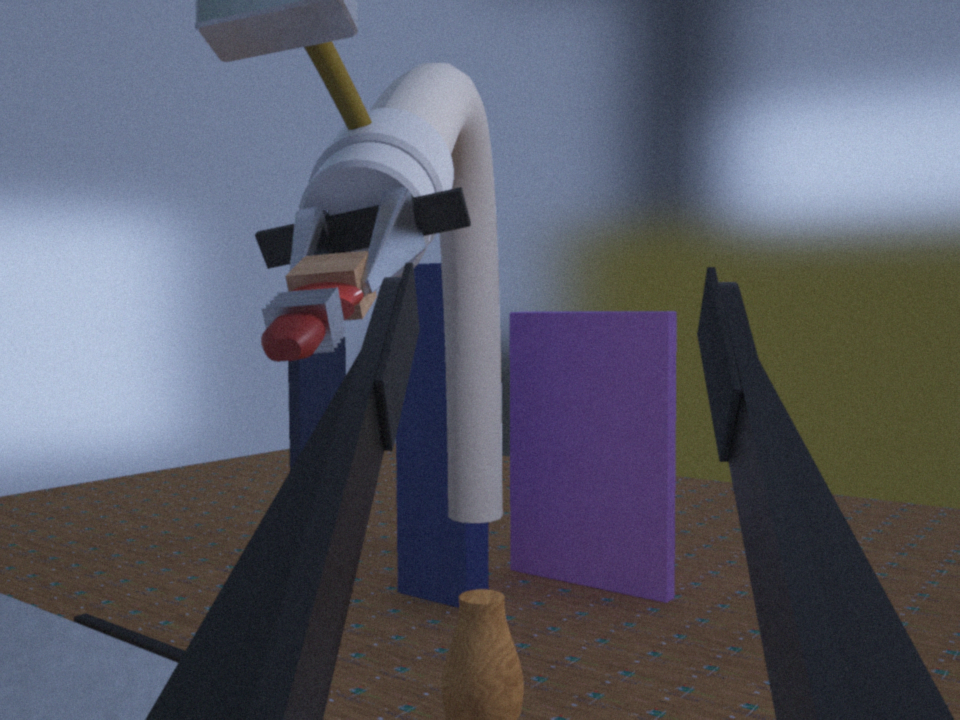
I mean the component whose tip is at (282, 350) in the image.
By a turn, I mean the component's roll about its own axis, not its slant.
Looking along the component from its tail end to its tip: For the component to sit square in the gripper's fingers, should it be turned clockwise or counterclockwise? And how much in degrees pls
7 degrees clockwise
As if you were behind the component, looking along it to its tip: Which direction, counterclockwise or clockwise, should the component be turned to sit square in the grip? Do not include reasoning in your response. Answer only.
clockwise
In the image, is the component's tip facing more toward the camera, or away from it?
toward
